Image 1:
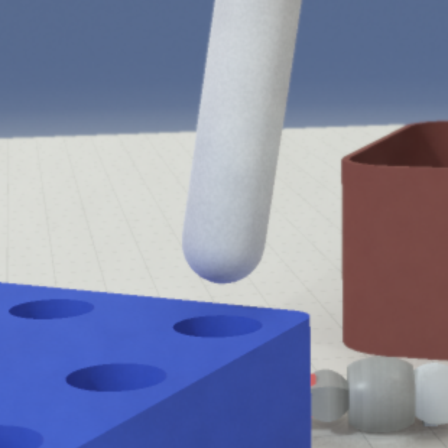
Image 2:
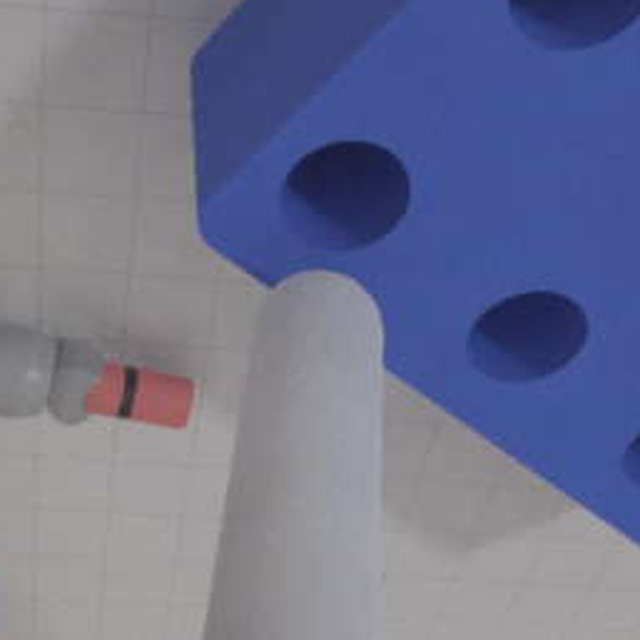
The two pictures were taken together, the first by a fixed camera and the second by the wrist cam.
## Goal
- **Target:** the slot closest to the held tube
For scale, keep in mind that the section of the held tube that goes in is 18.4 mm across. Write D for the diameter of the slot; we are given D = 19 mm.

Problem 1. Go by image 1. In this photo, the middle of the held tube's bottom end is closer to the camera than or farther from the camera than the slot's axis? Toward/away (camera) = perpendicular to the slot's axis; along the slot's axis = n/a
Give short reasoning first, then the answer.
Image 1: tip at (217, 282), slot at (217, 326)
Image 2: tip at (320, 296), slot at (344, 198)
Let g be the gap along the axis, d the offset away from image 1's camera, and s the offset to the right in image 1
s ≈ 0.2 mm
In image 1 it looks 9.6 mm out along the axis: 0.97 g + 0.24 d = 9.6
In image 2 it looks 13.2 mm out along the axis: 0.55 g + 0.72 d - 0.41 s = 13.2
Solving: g = 6.6 mm, d = 13.4 mm
=> farther
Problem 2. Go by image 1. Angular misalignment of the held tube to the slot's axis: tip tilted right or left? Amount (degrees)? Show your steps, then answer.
Tip at (217, 282)
50 mm back along its center line: (250, 56)
If it were straight, that would be at (213, 54)
The difference has a component of 37.3 px right
At about 4.64 px/mm, that's 37.3 / 4.64 = 8.0 mm
Its rear end leans asin(8.0 / 50) = 9° that way, so its tip points left
=> left, 9 deg
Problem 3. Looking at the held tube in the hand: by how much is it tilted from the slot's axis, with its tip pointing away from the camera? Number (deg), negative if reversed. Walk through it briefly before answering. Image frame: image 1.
If it were straight, the held tube would be seen about 77° from end-on
It's seen about 80° from end-on
Its rear end leans 80 - 77 = 3° farther from the camera, so its tip points closer to the camera
=> -3
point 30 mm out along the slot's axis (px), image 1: (214, 186)
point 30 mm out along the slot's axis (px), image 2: (375, 328)
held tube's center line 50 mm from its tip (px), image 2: (296, 557)
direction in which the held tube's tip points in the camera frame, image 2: [0.18, -0.65, 0.74]
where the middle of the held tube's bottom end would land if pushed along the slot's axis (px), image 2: (315, 270)
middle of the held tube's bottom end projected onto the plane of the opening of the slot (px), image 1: (218, 311)
